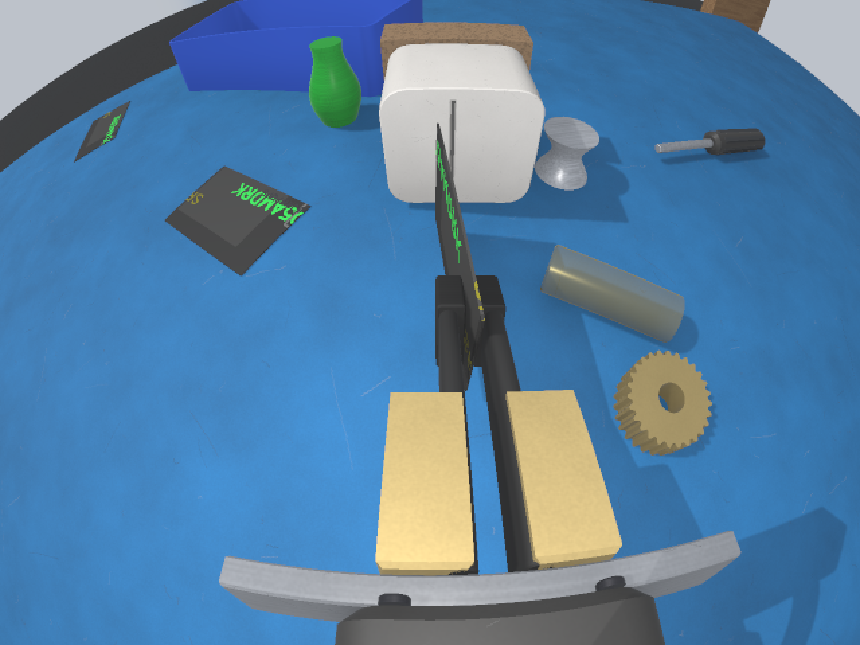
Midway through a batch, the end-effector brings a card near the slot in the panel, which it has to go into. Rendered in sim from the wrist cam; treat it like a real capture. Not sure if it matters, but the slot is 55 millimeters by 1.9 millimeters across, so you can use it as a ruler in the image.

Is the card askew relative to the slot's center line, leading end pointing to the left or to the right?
Left

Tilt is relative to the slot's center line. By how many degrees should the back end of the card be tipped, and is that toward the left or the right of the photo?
6.9°, toward the left.

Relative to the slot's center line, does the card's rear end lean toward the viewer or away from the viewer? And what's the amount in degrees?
Away, 0.5 degrees

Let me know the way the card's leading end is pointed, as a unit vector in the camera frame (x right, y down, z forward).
[-0.12, -0.87, 0.47]

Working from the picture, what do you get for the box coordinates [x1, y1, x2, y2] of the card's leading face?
[435, 125, 438, 215]

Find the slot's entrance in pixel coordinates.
(451, 152)

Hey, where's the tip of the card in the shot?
(436, 175)

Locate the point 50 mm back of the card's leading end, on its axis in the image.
(455, 268)

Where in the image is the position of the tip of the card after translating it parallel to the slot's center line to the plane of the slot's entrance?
(436, 151)

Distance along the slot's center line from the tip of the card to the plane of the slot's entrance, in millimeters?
16.5 mm
